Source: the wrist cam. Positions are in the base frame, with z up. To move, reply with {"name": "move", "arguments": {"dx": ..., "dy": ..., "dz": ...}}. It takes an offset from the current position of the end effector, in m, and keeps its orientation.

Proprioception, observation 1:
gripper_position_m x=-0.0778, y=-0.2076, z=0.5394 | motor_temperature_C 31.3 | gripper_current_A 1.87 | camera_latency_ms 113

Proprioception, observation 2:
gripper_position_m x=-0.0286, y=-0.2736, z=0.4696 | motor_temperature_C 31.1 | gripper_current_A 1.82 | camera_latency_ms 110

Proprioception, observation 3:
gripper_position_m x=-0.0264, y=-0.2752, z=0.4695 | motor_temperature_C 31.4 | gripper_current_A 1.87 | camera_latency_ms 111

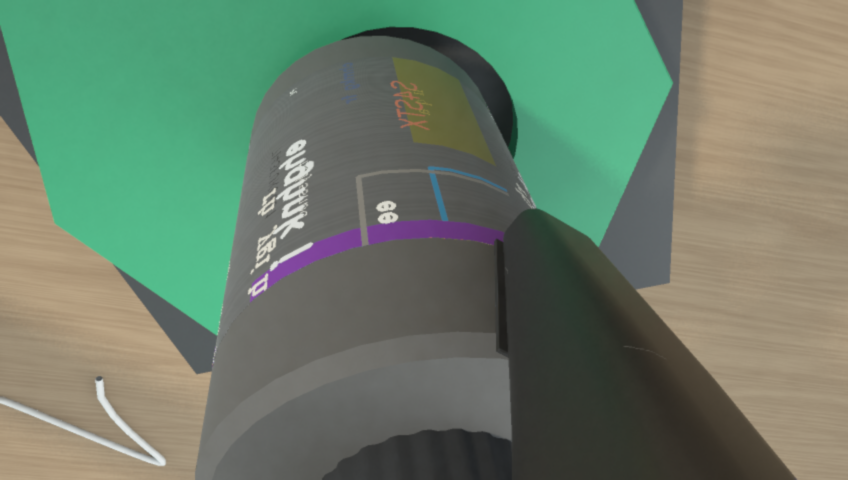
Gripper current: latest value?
1.87 A

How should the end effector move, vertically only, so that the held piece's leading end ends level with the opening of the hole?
{"name": "move", "arguments": {"dx": 0.0000, "dy": 0.0000, "dz": -0.0047}}

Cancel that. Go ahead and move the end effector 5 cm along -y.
{"name": "move", "arguments": {"dx": 0.0000, "dy": -0.0500, "dz": 0.0000}}
